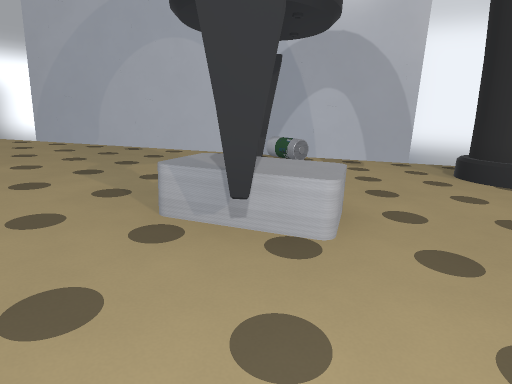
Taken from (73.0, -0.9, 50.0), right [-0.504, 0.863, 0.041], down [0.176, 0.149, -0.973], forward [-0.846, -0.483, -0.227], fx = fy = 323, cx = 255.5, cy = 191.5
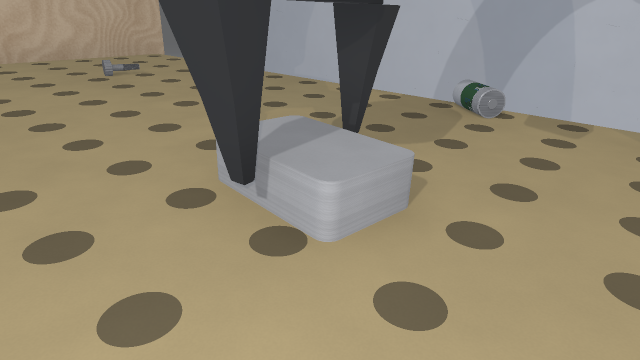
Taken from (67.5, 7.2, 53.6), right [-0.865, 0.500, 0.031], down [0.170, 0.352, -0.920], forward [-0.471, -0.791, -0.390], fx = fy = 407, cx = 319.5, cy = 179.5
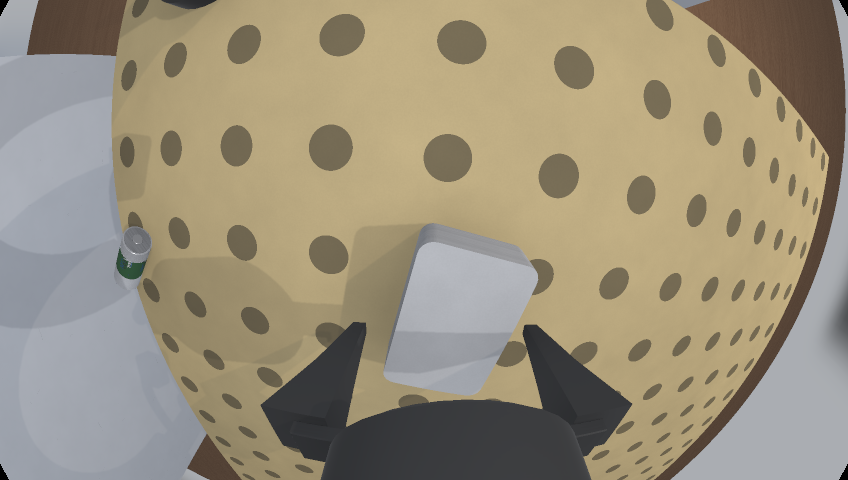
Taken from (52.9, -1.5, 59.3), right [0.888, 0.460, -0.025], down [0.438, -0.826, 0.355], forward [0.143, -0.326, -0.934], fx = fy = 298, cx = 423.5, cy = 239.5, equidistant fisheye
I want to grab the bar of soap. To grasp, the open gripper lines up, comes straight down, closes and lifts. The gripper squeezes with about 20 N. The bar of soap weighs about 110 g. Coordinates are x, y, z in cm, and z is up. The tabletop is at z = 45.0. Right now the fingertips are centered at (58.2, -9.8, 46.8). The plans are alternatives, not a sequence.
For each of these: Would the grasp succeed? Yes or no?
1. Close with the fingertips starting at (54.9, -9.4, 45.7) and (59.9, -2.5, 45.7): No
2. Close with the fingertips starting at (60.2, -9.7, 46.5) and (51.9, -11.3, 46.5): No
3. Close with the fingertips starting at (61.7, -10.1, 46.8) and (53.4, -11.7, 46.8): Yes
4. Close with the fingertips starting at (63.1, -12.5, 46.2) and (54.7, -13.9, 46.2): Yes
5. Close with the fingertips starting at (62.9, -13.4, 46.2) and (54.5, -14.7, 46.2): No
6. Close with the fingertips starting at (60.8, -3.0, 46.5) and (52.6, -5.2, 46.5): No
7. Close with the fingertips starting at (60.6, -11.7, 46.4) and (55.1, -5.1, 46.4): No
